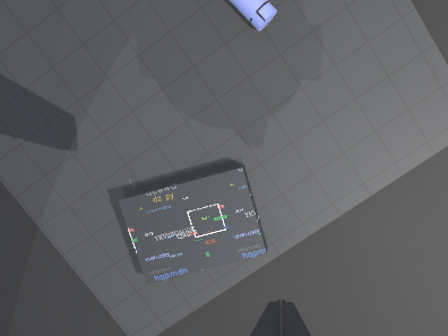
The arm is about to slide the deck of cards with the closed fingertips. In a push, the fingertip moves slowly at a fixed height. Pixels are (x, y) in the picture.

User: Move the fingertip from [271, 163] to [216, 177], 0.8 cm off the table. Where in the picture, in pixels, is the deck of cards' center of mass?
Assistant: [195, 224]

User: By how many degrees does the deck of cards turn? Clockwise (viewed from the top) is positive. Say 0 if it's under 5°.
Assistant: -14
